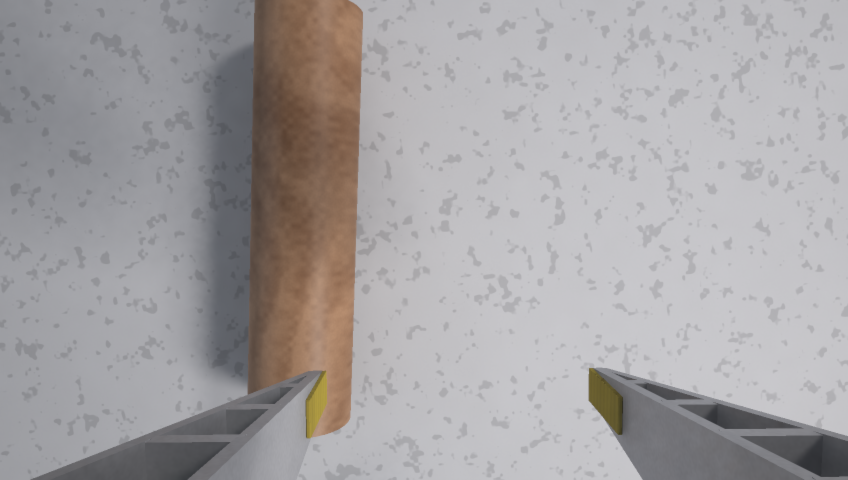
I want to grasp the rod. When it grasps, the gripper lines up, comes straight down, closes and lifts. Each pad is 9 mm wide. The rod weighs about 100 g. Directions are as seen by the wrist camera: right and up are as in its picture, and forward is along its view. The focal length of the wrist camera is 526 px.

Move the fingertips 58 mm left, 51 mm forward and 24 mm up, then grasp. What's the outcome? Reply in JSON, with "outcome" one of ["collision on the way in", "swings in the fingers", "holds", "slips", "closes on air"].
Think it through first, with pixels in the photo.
Open fingertips: [197, 282] and [390, 281]
Their height above the table: 19 mm
Way in: clear.
The fingers overlap it by 19 mm from their tips.
Width at the pads: 38 mm
Once gripped, the pads press on it about 5° from head-on.
Weight: about 100 g
Center of mass: [304, 218], 24 mm horizontally from the middle of where it's gripped
The pads can hold that.
Answer: {"outcome": "holds"}
